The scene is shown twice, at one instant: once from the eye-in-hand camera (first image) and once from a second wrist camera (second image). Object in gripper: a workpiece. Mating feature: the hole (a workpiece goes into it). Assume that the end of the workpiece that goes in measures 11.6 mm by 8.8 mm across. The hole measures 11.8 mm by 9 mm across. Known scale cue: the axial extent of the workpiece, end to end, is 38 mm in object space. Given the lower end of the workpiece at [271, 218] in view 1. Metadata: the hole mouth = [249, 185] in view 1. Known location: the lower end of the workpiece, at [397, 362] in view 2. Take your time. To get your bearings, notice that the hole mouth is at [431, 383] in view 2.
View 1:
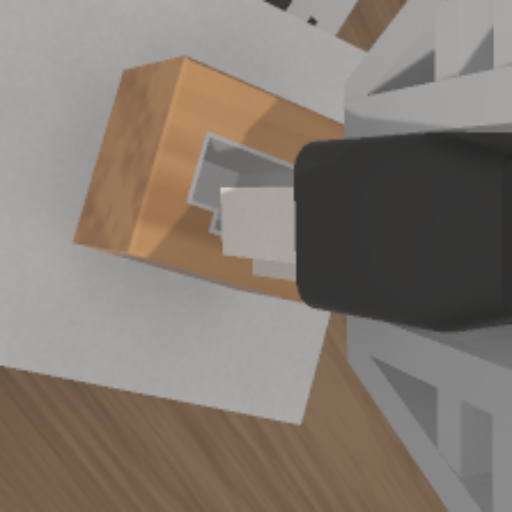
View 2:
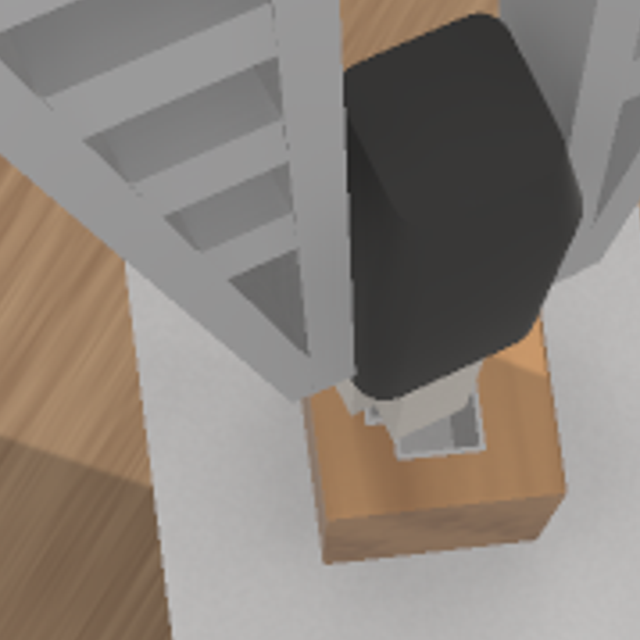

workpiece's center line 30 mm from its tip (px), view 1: [472, 229]
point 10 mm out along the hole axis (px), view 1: [297, 186]
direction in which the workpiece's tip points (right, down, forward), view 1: [-0.59, -0.07, 0.80]
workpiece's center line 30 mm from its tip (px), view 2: [436, 189]
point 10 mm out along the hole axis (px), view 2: [442, 339]
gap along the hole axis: 6 mm
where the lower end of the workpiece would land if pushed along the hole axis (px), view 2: [392, 389]
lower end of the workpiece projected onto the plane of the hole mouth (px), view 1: [241, 216]

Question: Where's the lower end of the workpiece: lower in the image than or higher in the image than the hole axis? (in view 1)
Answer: lower

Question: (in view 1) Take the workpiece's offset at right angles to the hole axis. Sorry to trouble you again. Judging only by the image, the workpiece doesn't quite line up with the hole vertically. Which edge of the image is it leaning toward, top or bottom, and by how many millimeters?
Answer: Bottom, 3 mm

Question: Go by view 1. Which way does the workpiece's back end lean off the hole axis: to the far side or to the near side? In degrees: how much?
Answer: far side, 1°

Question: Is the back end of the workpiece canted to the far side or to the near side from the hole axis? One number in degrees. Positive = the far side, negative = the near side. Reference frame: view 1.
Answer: 1

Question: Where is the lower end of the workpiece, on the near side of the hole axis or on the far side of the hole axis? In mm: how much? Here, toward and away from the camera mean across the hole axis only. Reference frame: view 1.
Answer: near side, 1 mm

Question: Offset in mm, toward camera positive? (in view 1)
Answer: 1 mm

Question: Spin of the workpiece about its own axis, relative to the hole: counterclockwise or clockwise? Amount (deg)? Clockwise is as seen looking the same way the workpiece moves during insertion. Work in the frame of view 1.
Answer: counterclockwise, 19°

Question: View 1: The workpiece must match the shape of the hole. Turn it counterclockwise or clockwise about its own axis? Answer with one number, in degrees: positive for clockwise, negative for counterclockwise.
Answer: 19
